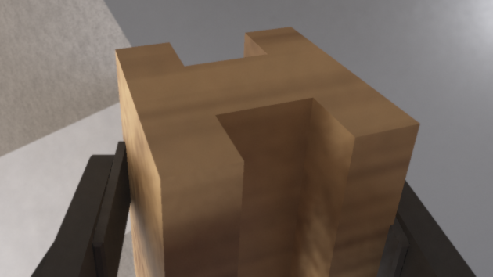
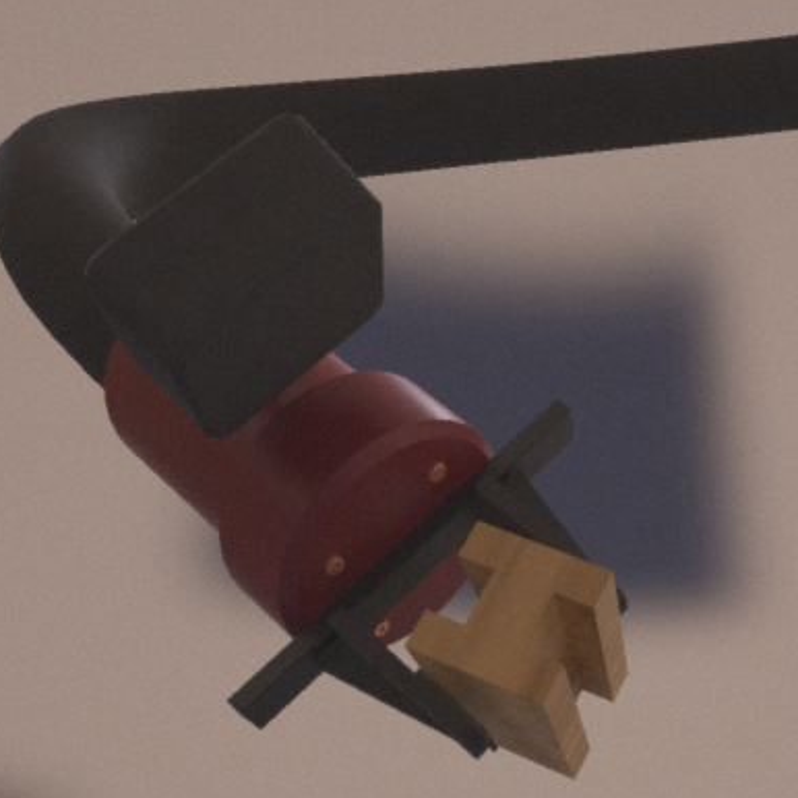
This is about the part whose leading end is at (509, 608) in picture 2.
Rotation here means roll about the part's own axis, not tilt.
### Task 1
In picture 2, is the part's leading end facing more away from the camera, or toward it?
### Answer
toward
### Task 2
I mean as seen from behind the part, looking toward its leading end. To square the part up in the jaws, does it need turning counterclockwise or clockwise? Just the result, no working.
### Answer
counterclockwise
